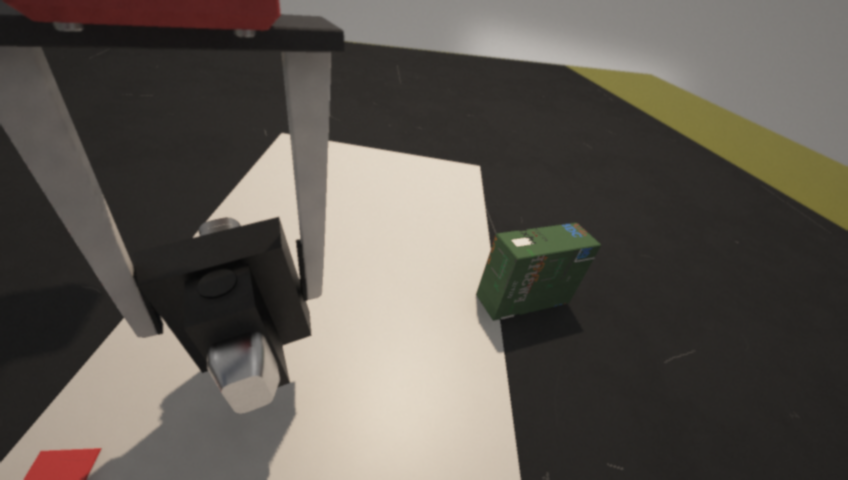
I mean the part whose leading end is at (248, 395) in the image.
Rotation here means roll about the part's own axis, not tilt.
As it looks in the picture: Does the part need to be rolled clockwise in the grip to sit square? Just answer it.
yes
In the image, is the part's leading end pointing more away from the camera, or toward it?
toward
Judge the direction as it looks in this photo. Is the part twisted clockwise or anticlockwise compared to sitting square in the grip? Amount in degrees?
8° anticlockwise
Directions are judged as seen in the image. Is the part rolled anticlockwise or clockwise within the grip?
anticlockwise
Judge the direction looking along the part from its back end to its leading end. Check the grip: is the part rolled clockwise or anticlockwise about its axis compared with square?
clockwise
